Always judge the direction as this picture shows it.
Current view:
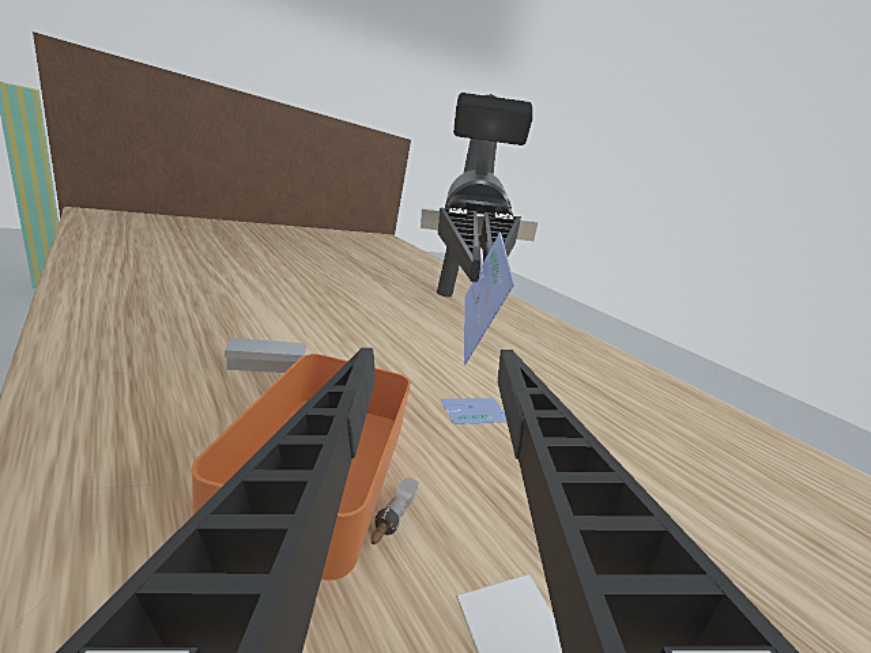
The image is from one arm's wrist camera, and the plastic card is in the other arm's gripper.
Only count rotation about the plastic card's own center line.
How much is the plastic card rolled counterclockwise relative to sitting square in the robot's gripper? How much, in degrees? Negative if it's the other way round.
-19
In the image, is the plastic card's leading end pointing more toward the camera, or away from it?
toward
